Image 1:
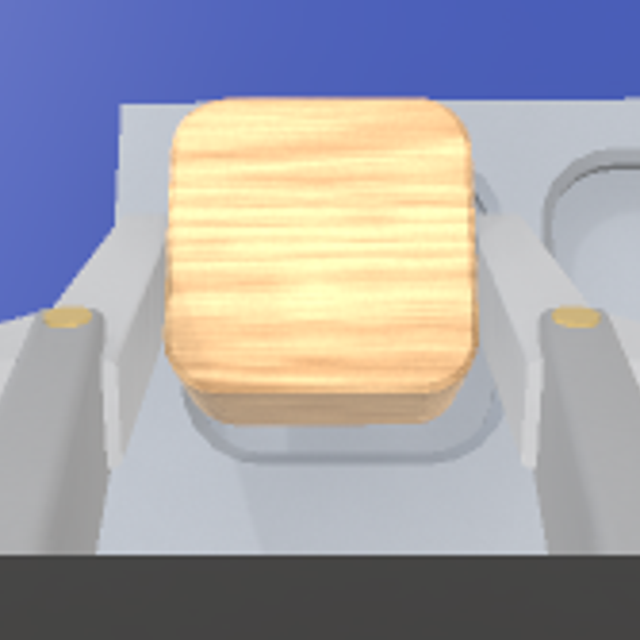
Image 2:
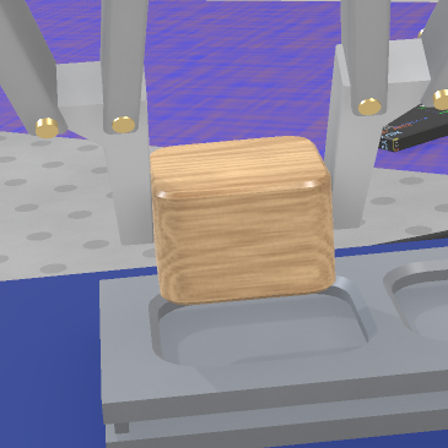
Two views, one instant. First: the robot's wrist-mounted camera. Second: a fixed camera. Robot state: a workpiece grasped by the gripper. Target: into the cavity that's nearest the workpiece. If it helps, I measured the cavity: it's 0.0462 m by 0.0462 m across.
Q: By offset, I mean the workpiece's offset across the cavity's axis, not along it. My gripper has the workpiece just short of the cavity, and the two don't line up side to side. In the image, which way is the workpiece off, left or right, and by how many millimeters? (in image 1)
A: Left, 3 mm
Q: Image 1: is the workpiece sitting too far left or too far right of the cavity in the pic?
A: too far left
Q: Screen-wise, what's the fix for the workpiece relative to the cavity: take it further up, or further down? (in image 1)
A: Take it further up on the screen.
